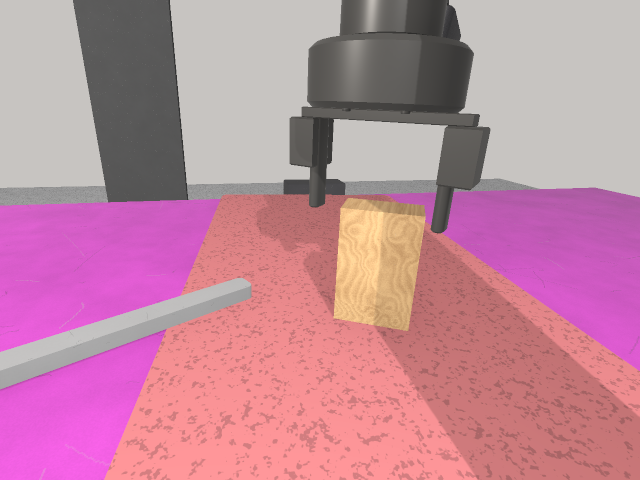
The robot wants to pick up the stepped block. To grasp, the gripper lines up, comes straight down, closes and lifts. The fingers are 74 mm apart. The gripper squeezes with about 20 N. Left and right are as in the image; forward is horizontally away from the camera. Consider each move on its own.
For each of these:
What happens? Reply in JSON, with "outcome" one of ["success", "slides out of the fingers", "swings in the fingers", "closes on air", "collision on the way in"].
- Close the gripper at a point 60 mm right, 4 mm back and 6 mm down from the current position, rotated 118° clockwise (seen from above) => {"outcome": "collision on the way in"}
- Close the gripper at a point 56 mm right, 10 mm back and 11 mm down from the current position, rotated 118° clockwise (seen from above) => {"outcome": "collision on the way in"}
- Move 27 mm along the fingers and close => {"outcome": "success"}
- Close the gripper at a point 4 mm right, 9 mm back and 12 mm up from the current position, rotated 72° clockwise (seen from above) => {"outcome": "closes on air"}
